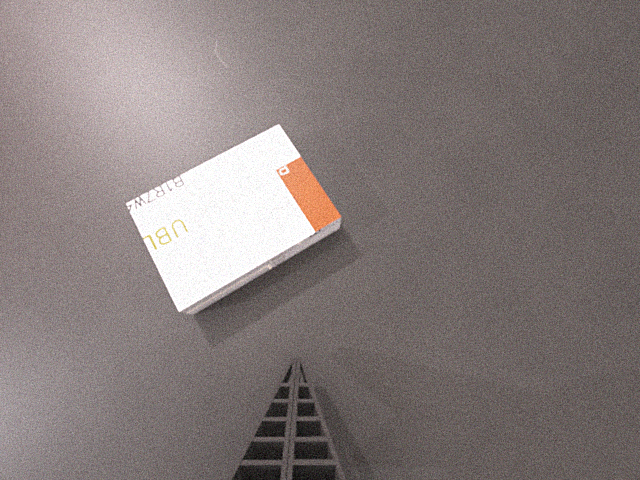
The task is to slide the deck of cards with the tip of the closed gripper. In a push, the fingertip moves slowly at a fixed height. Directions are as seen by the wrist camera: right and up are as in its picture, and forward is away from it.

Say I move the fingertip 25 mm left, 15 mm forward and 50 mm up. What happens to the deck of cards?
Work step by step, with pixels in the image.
The push goes from (296, 361) to (246, 244).
In the image, it goes mostly up.
The center of mass is at (237, 216).
The push's line passes through the center of mass.
Pushing up, through the center of mass, slides it with almost no turn.
Answer: It slides along with almost no turn.
